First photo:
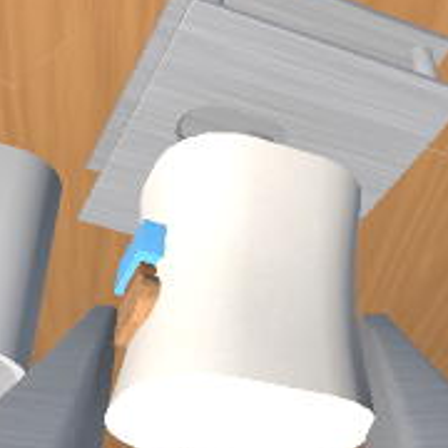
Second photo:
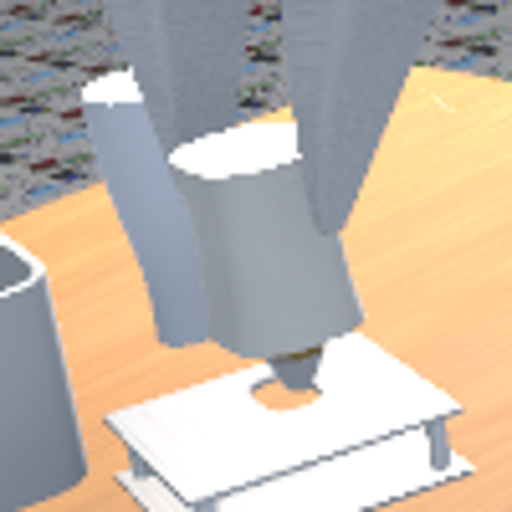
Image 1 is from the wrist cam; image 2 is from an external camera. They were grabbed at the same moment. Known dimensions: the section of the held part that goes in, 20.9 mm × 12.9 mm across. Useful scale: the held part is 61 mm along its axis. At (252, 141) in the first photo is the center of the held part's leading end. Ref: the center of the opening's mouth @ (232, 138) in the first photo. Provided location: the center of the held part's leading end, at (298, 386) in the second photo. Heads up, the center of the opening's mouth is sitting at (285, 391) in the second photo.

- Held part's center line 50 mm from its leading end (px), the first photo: (242, 369)
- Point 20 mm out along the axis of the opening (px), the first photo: (232, 218)
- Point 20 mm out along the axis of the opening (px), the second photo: (271, 316)
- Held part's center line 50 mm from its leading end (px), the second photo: (258, 190)
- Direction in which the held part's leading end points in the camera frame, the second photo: [0.17, 0.94, 0.30]
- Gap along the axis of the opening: 1.7 mm
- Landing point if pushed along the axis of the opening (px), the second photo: (299, 392)
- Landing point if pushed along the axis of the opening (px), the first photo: (252, 135)
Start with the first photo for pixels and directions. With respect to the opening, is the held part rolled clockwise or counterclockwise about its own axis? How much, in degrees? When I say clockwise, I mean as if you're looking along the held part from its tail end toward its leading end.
Counterclockwise, 2.6 degrees
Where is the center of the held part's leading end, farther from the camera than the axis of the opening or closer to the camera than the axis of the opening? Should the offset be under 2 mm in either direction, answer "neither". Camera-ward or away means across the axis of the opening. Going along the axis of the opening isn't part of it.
neither
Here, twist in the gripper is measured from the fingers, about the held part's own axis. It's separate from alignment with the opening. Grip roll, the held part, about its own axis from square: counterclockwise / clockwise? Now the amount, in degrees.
Clockwise, 20.0 degrees
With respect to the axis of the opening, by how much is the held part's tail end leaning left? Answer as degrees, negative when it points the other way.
2.8
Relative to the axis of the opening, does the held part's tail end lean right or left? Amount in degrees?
Left, 2.8 degrees
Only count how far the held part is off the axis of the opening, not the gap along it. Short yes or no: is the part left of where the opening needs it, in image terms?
No
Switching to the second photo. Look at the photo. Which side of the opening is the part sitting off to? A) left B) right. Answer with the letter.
B
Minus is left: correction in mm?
-3.4 mm
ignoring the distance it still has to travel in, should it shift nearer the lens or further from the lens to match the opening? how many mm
further from the lens, 2.3 mm
